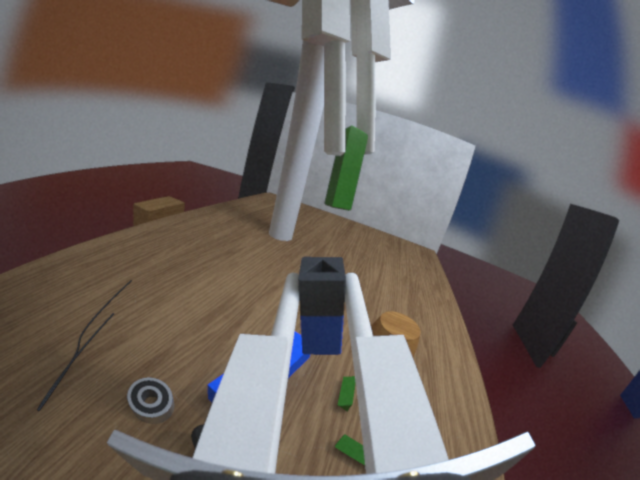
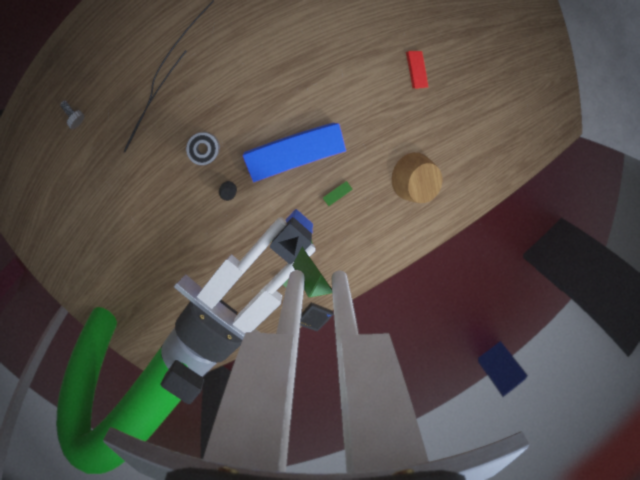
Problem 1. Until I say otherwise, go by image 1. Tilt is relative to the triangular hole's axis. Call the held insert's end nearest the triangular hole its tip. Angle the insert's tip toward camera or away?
away
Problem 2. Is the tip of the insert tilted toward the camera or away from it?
toward
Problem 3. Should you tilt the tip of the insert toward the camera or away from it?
away
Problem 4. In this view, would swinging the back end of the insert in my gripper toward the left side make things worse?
No
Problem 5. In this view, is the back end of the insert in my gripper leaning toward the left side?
No
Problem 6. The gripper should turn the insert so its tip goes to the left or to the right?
So the tip goes to the right.
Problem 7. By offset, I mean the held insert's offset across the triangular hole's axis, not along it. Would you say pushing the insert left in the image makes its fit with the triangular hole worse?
No
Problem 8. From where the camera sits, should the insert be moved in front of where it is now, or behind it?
in front
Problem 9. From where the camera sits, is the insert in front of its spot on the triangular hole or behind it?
behind
